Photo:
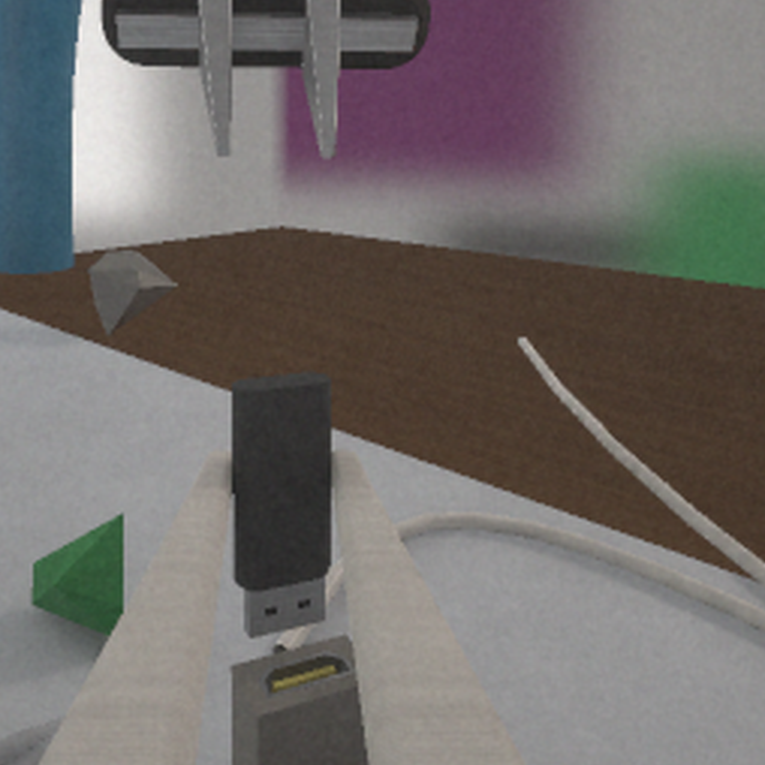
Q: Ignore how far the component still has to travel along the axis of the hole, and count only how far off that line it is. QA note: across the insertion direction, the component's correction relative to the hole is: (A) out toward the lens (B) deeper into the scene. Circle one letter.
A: A
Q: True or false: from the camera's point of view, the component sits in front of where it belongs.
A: False
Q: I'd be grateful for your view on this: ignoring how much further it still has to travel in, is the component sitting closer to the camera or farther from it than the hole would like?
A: farther
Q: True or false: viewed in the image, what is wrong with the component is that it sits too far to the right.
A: False
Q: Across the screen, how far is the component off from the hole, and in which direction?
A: 3.8 mm to the left
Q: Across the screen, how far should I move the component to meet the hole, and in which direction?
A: 3.8 mm to the right
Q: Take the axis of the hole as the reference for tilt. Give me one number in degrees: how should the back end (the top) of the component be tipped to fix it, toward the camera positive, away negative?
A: +3°
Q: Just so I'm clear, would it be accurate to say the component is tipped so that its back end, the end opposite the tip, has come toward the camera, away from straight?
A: No
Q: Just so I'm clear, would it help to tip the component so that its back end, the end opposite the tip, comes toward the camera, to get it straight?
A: Yes
